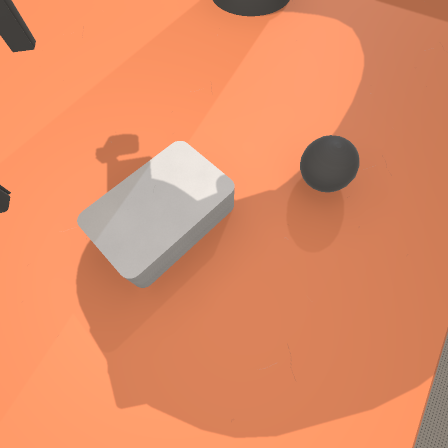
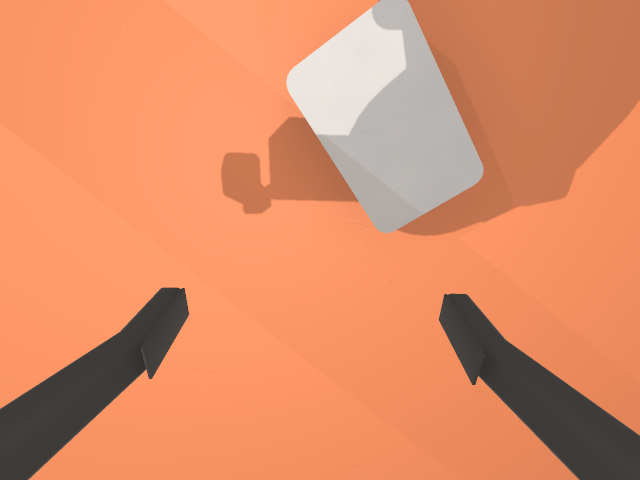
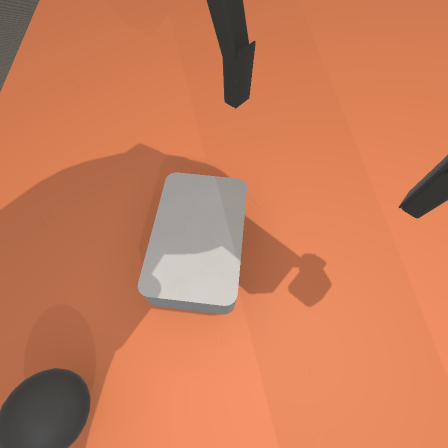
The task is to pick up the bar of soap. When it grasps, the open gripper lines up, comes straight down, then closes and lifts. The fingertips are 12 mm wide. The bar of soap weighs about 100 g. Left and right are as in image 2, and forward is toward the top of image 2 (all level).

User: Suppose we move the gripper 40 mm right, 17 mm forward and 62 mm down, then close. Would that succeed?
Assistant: No.

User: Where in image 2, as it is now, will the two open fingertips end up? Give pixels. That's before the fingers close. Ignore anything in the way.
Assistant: (303, 204) and (483, 208)

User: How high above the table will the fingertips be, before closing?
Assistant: 16 mm
